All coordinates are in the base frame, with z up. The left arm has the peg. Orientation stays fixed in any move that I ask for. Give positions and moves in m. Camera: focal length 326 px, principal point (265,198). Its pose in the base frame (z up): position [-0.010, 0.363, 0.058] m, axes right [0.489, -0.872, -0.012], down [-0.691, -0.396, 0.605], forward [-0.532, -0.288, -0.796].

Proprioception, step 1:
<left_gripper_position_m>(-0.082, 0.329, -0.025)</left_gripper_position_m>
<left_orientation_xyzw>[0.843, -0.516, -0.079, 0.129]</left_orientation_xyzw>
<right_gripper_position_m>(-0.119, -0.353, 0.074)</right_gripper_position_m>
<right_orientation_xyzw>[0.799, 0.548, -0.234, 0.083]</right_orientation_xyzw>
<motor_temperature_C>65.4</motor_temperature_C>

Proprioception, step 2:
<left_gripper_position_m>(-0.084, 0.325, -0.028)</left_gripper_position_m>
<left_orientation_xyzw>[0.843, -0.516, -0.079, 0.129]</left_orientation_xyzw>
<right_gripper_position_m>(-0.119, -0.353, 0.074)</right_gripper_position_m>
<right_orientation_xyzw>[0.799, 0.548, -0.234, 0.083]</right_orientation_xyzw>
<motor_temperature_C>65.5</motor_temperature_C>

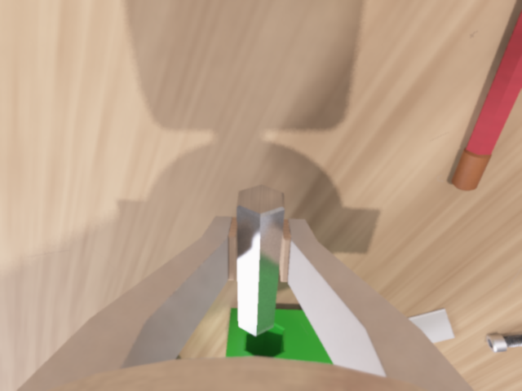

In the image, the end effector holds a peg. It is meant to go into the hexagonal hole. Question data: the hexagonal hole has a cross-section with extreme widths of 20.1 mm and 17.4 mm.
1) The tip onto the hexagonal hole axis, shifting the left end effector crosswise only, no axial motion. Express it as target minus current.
(0.002, -0.004, 0.003)
